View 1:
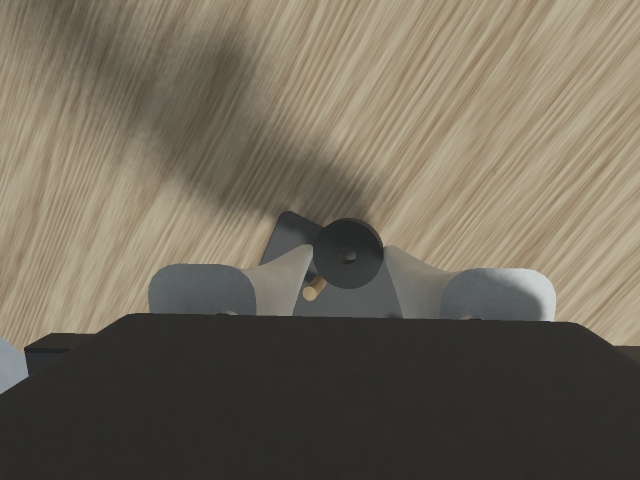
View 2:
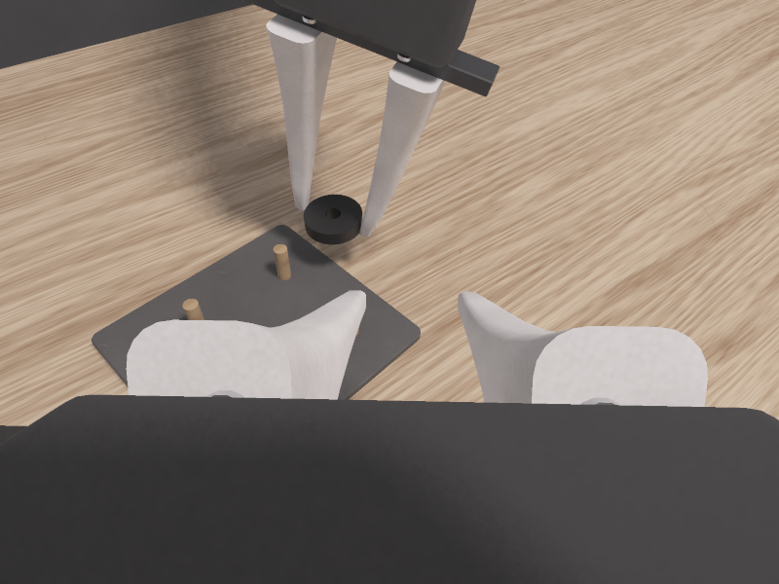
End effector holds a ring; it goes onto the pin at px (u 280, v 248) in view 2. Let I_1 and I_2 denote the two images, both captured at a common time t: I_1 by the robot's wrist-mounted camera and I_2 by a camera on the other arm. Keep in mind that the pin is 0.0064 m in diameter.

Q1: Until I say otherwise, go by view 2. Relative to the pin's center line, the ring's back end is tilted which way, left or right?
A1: left

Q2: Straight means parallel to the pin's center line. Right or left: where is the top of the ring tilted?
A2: left

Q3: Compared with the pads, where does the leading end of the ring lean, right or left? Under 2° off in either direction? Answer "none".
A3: right

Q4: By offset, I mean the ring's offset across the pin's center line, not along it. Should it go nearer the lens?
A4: Yes

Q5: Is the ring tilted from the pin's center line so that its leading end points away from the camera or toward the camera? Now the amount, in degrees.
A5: away, 1°
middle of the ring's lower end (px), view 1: (349, 251)
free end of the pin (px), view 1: (309, 293)
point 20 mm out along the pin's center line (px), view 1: (294, 310)
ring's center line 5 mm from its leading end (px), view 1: (347, 254)
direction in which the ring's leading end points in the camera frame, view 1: [0.24, -0.22, 0.94]
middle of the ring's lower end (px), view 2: (334, 224)
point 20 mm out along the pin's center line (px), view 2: (274, 216)
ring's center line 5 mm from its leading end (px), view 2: (333, 216)
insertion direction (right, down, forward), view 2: [-0.03, 0.65, 0.76]
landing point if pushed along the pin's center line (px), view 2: (334, 230)
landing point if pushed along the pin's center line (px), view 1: (351, 249)
